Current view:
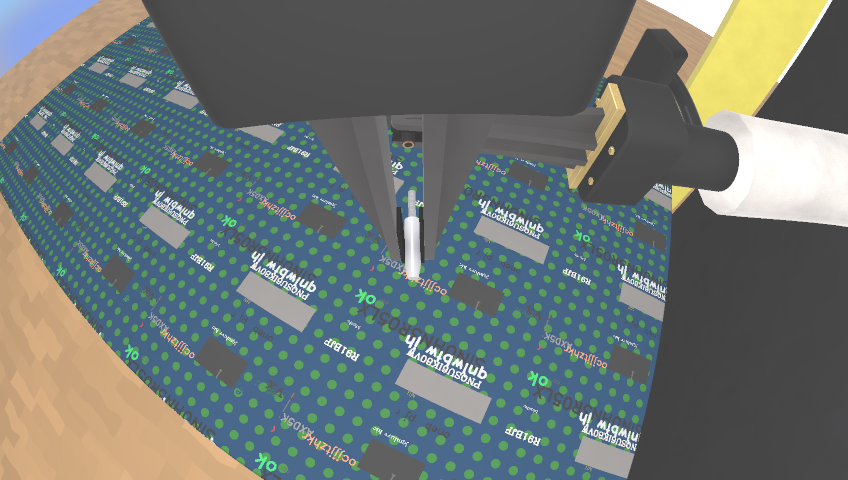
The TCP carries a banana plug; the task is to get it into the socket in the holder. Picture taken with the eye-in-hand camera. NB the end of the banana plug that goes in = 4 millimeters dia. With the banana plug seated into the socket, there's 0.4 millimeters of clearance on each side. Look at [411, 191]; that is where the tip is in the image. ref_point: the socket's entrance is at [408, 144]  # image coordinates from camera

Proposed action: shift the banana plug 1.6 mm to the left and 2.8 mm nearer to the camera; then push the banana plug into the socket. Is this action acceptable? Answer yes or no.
Yes. It's already straight, so go ahead.

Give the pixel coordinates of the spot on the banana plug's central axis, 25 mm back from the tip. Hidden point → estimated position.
[412, 232]

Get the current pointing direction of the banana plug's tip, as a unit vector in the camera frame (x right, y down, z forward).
[-0.03, -0.92, 0.40]

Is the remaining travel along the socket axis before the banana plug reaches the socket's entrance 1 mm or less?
no

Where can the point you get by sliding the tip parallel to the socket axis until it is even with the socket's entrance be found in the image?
[411, 147]

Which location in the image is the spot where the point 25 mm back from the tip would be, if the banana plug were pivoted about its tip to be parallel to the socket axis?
[412, 232]

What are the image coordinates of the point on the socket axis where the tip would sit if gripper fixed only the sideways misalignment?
[408, 188]
